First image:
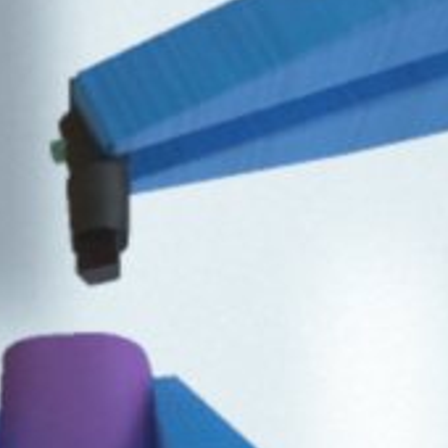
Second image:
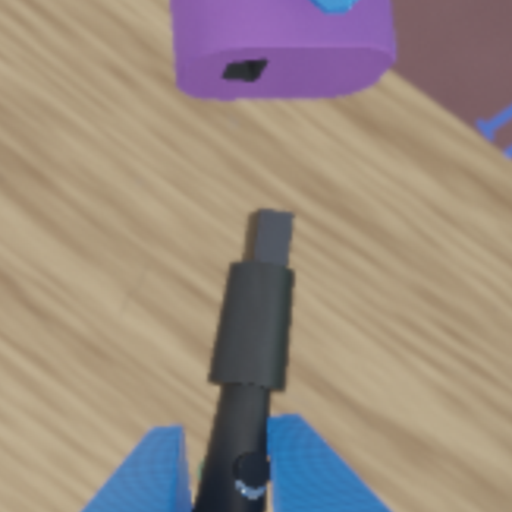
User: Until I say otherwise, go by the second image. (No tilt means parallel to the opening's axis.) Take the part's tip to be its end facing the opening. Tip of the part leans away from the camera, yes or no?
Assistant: No
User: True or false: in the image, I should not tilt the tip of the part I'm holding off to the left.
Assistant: False
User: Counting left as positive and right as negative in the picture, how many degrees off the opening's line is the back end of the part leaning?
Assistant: 13°
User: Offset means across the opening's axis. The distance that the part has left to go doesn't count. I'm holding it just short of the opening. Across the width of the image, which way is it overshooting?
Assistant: To the right.
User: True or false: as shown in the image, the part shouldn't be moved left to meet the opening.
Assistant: False
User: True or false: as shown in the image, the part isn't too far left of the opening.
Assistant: True
